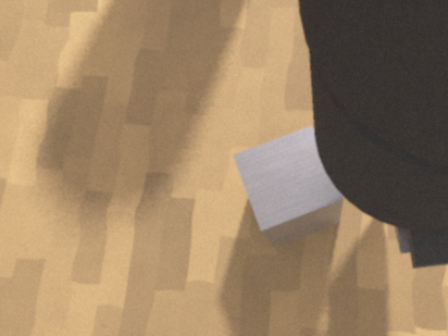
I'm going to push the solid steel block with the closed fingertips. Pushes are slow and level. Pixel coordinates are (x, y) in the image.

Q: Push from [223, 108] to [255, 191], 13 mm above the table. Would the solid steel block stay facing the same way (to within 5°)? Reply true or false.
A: false

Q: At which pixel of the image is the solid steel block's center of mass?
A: [291, 192]

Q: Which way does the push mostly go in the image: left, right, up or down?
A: down
